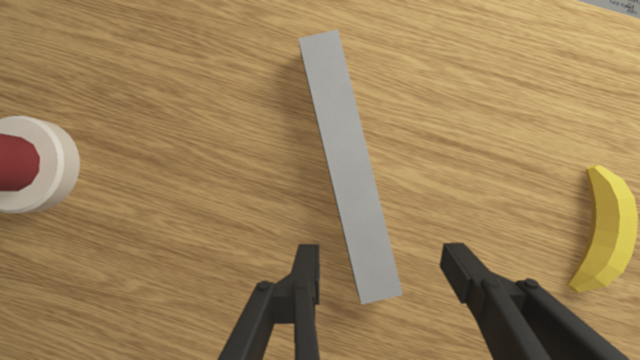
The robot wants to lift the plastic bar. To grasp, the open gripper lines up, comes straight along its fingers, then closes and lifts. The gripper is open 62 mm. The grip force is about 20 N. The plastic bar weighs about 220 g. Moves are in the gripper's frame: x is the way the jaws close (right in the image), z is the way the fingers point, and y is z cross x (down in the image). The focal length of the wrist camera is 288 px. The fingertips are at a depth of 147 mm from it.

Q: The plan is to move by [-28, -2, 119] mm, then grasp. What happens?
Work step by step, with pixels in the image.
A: Open fingertips: [288, 171] and [358, 170]
Their height above the table: 22 mm
Way in: a finger hits the plastic bar at [371, 182].
Answer: A finger hits the plastic bar on the way in.

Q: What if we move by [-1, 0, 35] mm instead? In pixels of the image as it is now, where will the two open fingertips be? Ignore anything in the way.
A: [318, 220] and [417, 219]

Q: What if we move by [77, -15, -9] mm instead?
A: [485, 239] and [620, 238]

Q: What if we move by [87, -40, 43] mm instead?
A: [464, 154] and [569, 152]

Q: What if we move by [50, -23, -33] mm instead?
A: [451, 258] and [617, 256]
